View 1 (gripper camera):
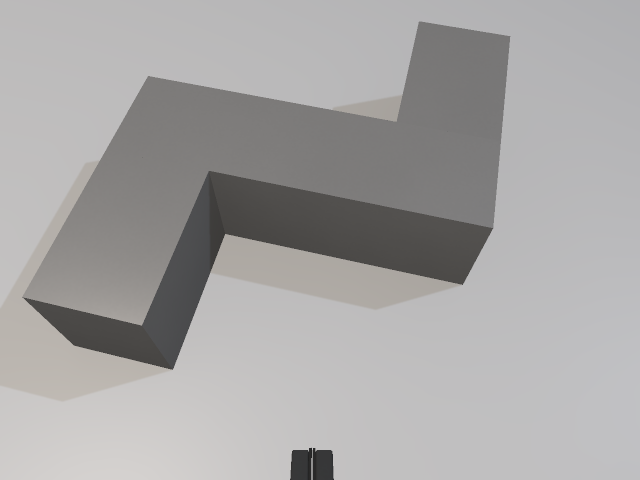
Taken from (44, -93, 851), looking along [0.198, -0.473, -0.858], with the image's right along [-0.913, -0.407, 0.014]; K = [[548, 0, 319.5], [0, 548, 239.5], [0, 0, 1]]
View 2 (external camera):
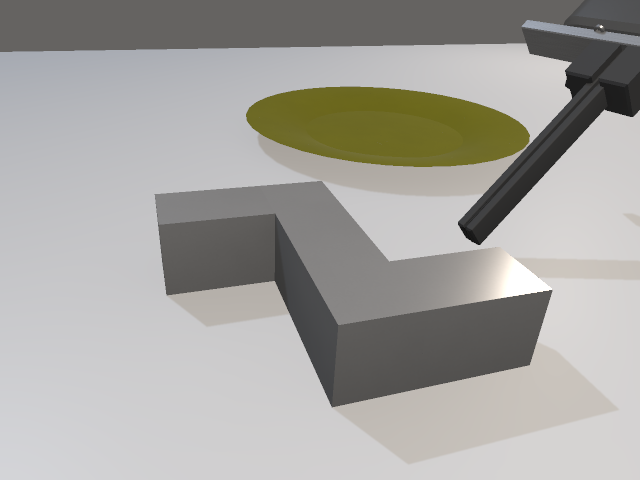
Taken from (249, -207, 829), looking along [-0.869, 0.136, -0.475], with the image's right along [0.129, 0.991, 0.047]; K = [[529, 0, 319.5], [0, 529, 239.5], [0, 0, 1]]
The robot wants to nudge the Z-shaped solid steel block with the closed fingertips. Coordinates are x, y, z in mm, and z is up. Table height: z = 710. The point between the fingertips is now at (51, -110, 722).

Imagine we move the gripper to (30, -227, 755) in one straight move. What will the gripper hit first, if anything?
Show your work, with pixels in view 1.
Path of the gripper's tip: (312, 470) to (573, 45)
Height above the table: 12 mm to 45 mm
After 66 mm, a finger hits the Z-shaped solid steel block at (477, 224).
Answer: The Z-shaped solid steel block
